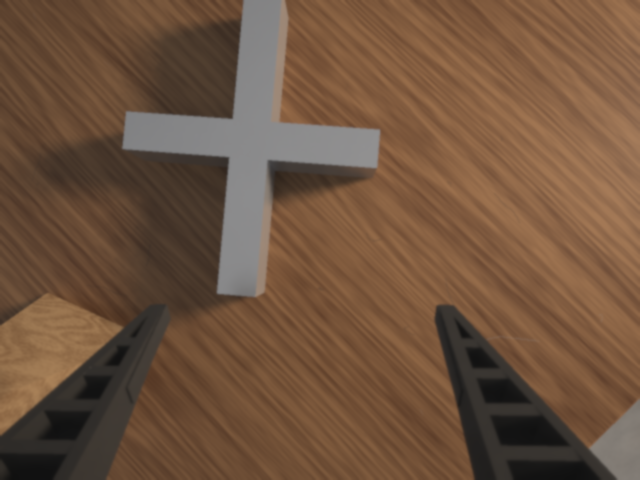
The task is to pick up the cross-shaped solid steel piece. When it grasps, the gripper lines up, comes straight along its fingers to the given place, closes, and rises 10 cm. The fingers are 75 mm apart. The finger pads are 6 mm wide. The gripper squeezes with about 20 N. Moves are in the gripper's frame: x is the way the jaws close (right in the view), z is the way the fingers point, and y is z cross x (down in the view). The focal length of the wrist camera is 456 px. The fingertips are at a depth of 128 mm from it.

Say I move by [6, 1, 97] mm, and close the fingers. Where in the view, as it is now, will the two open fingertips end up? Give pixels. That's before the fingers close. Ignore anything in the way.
[245, 173] and [408, 171]

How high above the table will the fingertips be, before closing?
8 mm

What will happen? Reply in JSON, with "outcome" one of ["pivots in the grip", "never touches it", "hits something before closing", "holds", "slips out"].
{"outcome": "hits something before closing"}
